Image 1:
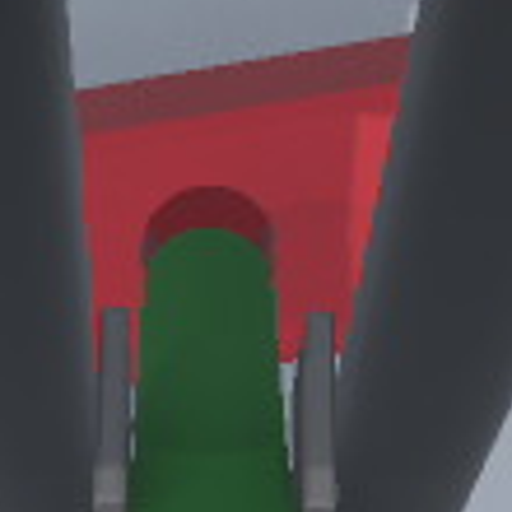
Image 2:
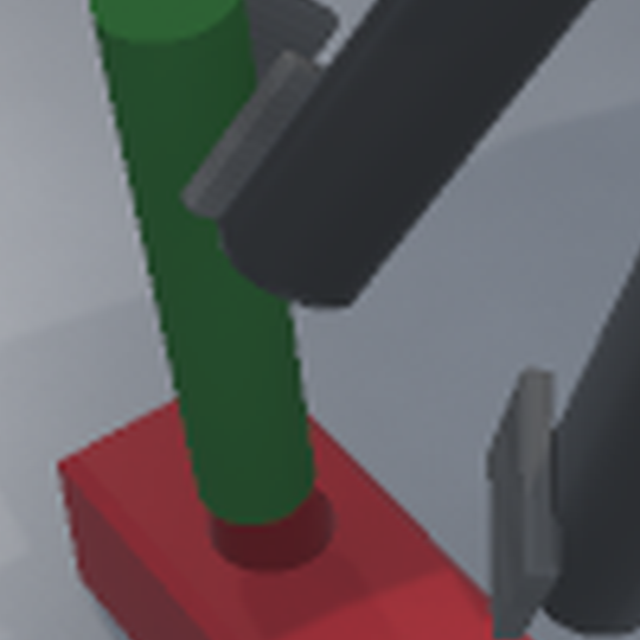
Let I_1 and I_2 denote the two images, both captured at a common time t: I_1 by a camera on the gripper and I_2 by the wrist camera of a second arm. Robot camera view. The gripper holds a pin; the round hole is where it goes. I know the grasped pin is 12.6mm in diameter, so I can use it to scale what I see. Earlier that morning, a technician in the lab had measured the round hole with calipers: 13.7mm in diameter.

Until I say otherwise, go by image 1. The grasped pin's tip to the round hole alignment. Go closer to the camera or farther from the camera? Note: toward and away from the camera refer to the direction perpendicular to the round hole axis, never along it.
Closer
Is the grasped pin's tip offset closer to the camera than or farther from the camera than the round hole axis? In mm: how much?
Farther, 1.2 mm
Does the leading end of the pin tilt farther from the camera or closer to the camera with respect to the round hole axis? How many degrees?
Closer, 4 degrees
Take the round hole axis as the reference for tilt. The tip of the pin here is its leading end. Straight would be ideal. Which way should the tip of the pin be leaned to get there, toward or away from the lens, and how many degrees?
Away from the lens, 4°
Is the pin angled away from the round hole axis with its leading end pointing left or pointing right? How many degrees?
0 degrees
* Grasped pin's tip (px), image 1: [207, 290]
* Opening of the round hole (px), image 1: [209, 253]
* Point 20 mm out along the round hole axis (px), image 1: [211, 319]
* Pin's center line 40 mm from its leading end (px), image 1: [210, 481]
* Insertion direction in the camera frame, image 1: [0.00, -0.43, 0.90]
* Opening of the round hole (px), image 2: [271, 522]
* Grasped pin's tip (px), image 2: [255, 477]
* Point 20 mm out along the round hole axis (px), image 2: [260, 393]
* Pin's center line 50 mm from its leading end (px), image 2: [186, 104]
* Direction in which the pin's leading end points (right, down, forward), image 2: [0.15, 0.58, 0.80]
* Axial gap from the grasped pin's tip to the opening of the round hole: 7.8 mm
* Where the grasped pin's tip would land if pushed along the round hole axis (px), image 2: [259, 525]
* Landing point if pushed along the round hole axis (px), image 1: [206, 265]
